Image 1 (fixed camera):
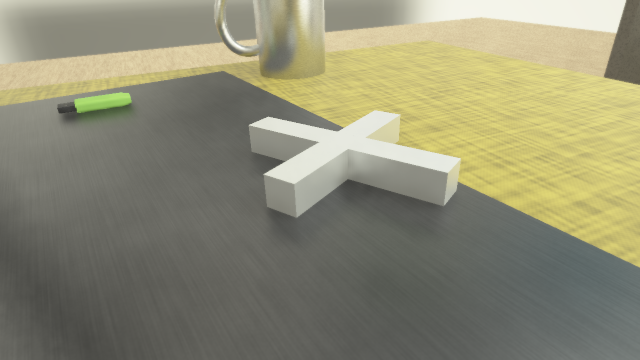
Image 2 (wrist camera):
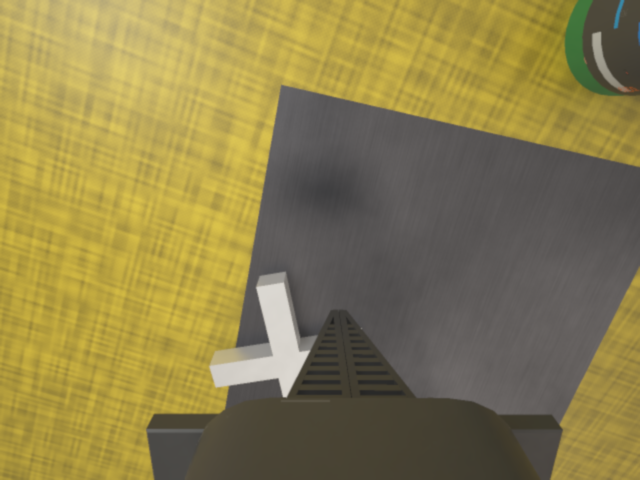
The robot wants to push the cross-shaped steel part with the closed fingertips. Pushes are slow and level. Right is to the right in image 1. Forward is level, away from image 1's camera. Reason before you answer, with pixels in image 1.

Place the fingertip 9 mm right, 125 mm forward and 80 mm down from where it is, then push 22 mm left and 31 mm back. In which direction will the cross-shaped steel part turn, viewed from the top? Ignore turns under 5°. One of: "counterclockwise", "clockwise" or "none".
Center of mass: [342, 154]
Path: [403, 122] to [375, 142]
Looking along the push, its line passes 2 mm left of the center of mass.
That leaves almost no lever to turn it.
Answer: none
